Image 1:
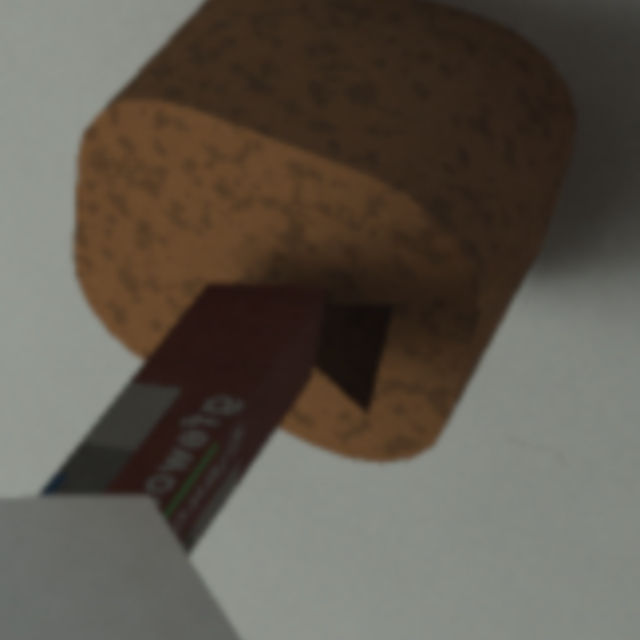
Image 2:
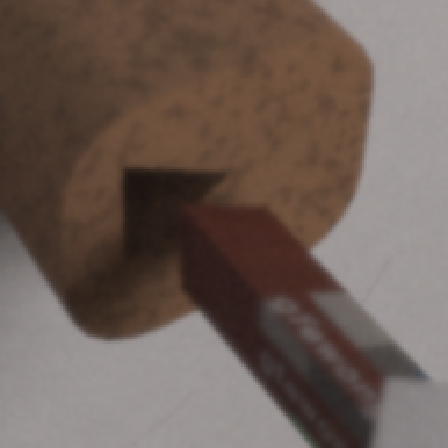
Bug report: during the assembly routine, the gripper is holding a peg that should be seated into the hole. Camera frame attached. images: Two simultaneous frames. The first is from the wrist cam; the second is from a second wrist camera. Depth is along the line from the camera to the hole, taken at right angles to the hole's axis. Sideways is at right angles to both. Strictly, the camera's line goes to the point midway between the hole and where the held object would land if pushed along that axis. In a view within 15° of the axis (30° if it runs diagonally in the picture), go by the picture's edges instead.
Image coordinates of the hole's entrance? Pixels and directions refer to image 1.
(334, 341)

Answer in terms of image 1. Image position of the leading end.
(281, 316)

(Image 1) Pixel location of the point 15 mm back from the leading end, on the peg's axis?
(180, 453)

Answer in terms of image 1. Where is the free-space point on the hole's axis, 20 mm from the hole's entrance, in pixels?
(213, 529)

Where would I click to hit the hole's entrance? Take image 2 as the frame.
(160, 203)

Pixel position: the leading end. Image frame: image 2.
(209, 233)

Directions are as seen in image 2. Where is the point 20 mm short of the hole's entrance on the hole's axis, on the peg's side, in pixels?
(290, 372)

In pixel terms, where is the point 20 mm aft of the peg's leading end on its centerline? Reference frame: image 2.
(352, 394)

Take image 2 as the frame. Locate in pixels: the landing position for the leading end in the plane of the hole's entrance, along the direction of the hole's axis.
(193, 213)

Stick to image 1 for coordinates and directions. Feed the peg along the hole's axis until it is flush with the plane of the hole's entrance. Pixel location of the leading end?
(296, 294)

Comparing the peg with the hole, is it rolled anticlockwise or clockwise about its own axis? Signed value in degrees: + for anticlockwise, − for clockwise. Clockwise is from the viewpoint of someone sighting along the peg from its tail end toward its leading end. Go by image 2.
0

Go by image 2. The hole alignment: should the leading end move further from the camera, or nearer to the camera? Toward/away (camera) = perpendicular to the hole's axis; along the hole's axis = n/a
Nearer

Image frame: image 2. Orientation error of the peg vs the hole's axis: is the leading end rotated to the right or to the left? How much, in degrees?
Left, 2°

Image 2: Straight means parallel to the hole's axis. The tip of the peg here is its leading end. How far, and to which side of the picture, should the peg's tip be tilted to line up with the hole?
2° to the right

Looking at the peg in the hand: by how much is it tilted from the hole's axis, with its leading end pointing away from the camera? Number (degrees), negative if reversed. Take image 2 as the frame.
1

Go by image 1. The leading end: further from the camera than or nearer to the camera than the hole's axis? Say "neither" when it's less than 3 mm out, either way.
neither

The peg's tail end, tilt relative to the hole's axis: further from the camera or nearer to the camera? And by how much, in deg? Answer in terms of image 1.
Further, 2°

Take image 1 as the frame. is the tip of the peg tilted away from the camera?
no
